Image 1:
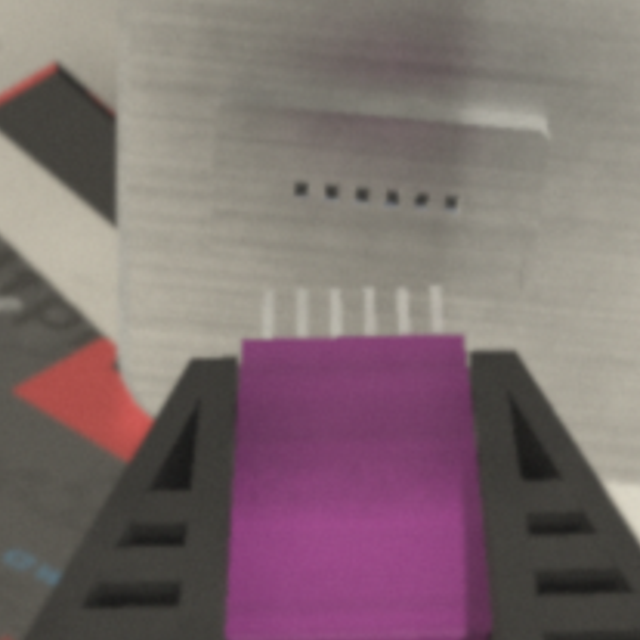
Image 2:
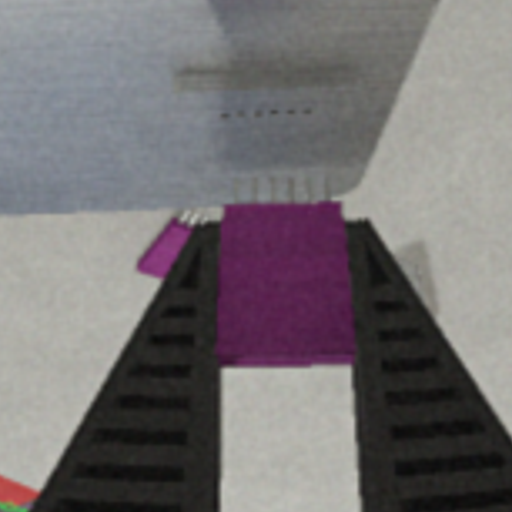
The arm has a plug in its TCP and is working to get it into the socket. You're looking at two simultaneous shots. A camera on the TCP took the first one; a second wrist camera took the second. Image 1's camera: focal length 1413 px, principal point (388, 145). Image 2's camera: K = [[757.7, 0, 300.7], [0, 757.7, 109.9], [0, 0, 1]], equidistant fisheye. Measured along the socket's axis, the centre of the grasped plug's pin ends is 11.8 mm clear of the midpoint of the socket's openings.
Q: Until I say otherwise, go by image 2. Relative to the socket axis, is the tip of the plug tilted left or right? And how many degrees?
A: Right, 4°
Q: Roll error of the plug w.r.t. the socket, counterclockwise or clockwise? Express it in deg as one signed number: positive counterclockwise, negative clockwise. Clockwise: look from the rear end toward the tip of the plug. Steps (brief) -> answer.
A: Across its tip, its midline runs from (234, 179) to (329, 177)
Matched to the socket, that would run from (234, 177) to (329, 180)
So it's rolled about 4° counterclockwise
Final answer: 4
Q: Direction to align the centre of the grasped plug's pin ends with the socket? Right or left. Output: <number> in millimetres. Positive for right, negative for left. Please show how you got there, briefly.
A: Tip at (281, 178), socket at (266, 113)
Gap along the axis ≈ 11.8 mm
Pushed straight in, it lands at (274, 106)
Its miss has a component of 9.0 px right
Scale that way ≈ 6.67 px/mm
Offset = 9.0 / 6.67 = 1.3 mm
Final answer: -1.3
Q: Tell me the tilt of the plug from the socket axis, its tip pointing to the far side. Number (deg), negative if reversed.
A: 18
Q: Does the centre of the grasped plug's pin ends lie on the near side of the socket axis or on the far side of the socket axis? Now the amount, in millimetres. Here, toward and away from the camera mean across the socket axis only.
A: Near side, 2.1 mm
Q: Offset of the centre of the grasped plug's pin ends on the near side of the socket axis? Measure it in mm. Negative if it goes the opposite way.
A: 2.1
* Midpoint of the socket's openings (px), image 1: (376, 197)
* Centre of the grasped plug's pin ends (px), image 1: (352, 291)
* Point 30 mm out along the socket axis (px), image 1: (353, 409)
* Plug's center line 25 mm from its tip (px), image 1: (358, 589)
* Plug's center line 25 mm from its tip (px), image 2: (285, 332)
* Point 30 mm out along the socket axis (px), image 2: (285, 307)
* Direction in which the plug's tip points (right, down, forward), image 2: [-0.03, -0.68, 0.73]
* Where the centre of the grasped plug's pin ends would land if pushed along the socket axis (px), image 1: (361, 219)
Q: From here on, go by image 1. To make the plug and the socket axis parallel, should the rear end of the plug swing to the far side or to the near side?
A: Near side
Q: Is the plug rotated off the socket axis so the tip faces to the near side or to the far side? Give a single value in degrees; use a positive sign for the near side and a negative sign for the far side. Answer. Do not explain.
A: 18
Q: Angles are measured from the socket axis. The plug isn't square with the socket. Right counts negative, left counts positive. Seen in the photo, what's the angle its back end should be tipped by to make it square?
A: 6°
